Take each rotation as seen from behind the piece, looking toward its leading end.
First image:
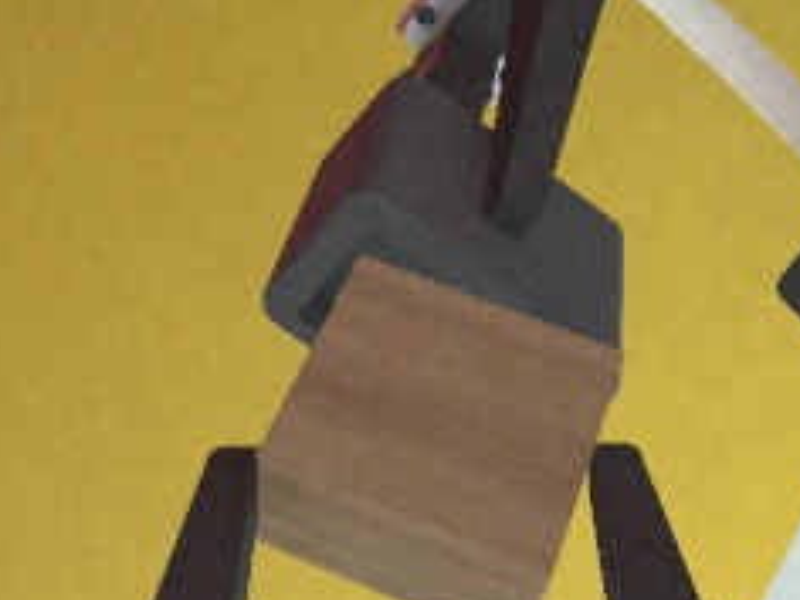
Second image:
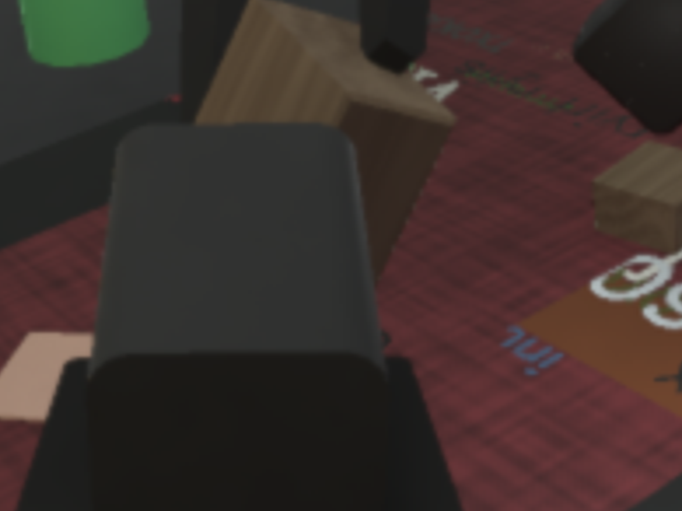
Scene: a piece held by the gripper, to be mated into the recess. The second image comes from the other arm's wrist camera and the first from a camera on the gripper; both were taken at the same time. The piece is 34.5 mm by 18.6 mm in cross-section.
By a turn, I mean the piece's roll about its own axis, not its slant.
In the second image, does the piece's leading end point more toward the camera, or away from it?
Toward
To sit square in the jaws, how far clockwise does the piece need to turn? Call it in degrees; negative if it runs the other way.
-7
